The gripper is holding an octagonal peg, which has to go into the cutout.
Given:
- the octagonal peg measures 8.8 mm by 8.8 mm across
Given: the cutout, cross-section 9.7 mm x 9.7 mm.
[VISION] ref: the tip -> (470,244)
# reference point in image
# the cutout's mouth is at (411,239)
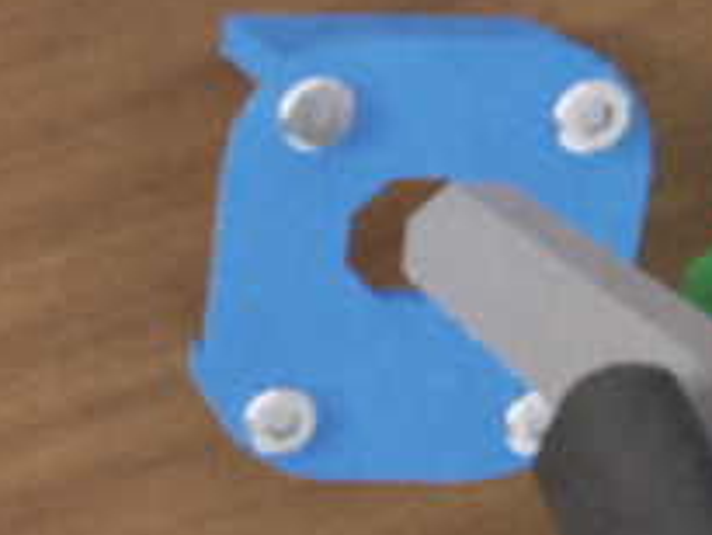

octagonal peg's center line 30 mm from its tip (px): (696,418)
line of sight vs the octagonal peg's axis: 28°
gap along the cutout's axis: 14.0 mm
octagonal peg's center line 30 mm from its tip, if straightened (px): (696,425)
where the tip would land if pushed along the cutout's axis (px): (396,185)

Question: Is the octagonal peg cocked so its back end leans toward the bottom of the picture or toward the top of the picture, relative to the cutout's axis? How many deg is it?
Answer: up, 1°

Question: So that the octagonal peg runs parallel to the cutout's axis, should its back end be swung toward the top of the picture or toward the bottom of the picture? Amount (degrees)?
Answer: down, 1°

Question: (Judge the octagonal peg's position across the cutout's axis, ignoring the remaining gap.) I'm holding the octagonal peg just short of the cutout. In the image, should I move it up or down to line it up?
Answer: down
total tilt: 1°
